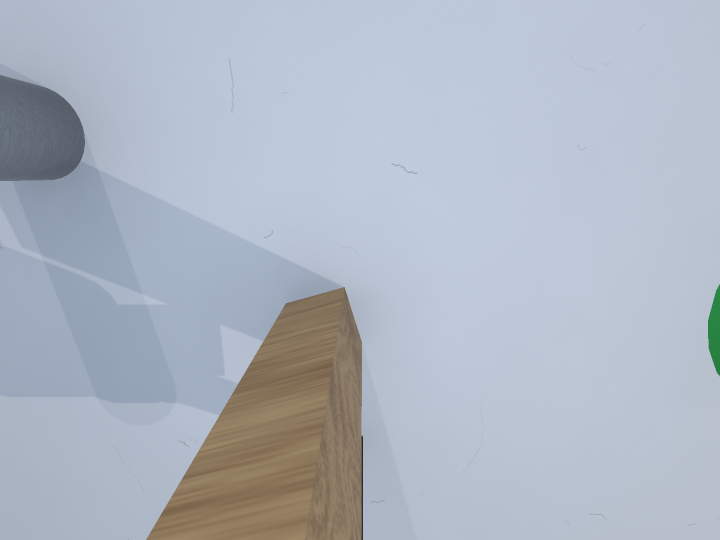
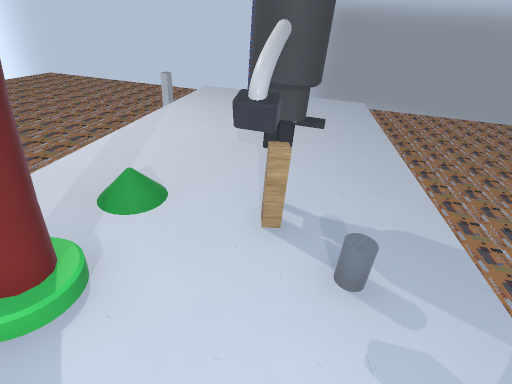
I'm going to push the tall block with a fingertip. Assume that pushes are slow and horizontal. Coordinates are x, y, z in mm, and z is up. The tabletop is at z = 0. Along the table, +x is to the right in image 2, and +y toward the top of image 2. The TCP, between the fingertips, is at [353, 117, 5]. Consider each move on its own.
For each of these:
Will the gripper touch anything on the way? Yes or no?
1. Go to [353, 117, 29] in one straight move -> No
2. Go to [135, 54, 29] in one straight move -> No
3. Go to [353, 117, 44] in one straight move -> No
